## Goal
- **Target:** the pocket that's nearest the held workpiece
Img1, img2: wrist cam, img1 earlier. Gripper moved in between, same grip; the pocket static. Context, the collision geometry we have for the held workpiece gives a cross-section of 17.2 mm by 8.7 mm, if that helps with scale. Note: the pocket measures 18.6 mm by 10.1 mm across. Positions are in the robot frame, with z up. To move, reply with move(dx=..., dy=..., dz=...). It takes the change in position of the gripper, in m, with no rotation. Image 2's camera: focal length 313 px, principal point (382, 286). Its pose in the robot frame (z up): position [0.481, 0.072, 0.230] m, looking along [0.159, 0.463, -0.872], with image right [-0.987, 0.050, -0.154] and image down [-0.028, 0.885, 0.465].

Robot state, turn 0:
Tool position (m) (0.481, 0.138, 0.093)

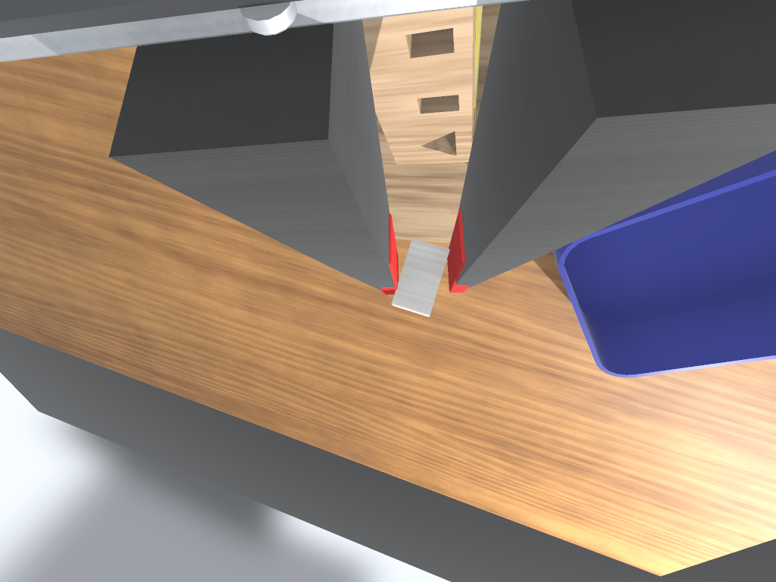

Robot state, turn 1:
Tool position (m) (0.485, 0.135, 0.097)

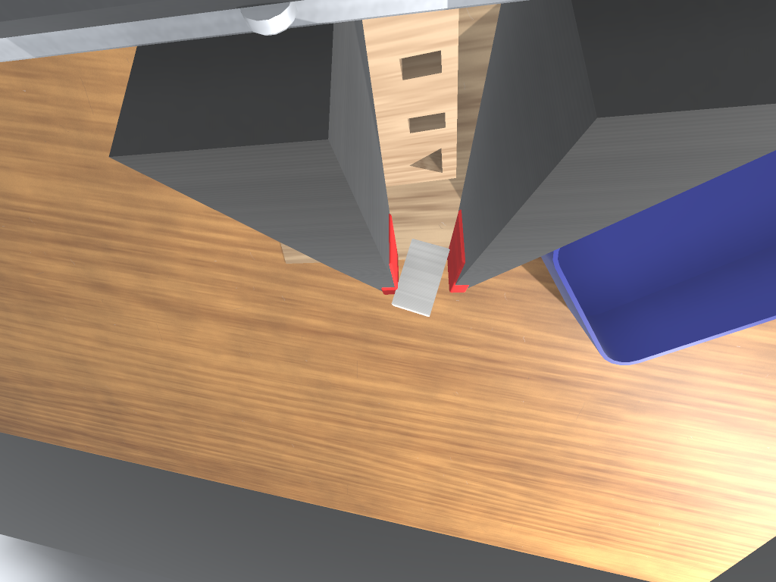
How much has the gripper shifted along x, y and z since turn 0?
(0.004, -0.003, 0.004)

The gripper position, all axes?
(0.485, 0.135, 0.097)

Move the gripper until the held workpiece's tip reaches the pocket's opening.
move(dx=0.004, dy=-0.049, dz=-0.046)

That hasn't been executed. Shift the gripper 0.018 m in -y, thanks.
move(dx=0.000, dy=-0.018, dz=0.000)
